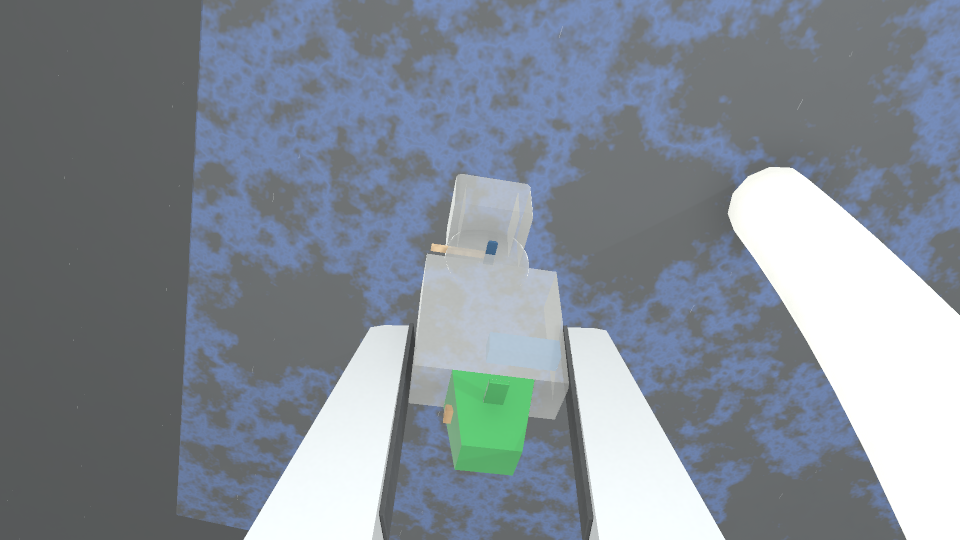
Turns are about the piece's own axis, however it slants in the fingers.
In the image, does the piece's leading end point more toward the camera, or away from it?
away
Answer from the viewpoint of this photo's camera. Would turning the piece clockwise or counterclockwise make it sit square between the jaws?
counterclockwise
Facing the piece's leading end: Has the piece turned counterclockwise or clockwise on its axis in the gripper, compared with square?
counterclockwise
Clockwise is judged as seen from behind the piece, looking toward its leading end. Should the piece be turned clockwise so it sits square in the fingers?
no
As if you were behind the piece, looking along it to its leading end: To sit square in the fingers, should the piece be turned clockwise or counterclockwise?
counterclockwise
